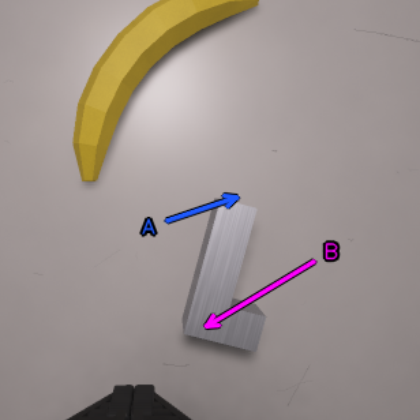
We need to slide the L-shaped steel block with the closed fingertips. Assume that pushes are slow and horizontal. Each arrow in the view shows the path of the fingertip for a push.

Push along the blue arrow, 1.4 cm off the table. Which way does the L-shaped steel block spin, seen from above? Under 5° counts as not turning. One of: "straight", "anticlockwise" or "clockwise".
clockwise

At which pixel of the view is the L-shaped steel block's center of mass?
(221, 279)

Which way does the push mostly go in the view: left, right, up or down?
right
